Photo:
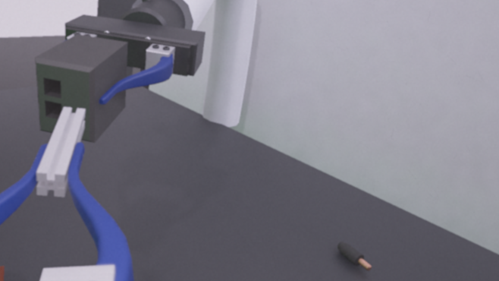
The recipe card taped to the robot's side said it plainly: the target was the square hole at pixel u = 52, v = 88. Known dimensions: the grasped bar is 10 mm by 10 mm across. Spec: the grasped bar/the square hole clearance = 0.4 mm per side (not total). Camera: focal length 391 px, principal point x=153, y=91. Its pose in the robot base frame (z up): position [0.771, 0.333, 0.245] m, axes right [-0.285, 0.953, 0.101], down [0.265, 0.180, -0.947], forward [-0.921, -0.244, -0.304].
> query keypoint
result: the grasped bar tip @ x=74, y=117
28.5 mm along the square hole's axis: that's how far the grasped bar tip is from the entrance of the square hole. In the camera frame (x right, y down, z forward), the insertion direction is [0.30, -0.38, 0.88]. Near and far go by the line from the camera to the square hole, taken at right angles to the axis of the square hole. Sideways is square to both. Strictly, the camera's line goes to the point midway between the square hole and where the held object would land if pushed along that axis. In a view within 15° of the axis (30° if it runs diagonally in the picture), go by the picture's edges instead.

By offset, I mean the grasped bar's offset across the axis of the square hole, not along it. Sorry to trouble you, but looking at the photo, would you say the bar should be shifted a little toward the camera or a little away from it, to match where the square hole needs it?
away
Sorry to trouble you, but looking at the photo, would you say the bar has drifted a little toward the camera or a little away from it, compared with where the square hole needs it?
toward
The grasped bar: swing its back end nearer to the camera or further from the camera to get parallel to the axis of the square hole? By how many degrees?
further, 13.0 degrees
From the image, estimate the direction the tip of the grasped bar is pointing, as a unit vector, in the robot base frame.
[-0.94, -0.31, 0.12]
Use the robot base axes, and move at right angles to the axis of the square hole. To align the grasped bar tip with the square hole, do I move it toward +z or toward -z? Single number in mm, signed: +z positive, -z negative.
-2
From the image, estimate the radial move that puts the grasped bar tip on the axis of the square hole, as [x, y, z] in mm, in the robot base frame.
[-0.3, -28.5, -2.1]
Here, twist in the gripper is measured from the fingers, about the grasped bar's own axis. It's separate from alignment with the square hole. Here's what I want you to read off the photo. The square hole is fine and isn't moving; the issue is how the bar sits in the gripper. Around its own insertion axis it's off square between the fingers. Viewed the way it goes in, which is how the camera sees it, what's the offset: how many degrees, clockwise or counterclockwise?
9.4 degrees clockwise
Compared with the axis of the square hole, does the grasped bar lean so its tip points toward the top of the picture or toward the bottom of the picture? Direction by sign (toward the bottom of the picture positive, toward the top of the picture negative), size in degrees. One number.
-12.7
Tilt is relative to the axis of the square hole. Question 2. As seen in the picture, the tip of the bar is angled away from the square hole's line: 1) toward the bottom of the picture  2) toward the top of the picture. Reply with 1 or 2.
2
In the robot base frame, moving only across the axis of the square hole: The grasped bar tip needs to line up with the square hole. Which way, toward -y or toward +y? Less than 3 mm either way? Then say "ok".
-y
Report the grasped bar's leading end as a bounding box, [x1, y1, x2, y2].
[63, 107, 85, 127]
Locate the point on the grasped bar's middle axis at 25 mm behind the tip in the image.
x=64, y=146
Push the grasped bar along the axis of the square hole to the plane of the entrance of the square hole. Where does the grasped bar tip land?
x=99, y=93
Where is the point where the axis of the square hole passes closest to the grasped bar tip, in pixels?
x=22, y=109
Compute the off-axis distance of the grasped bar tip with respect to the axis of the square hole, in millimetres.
29 mm
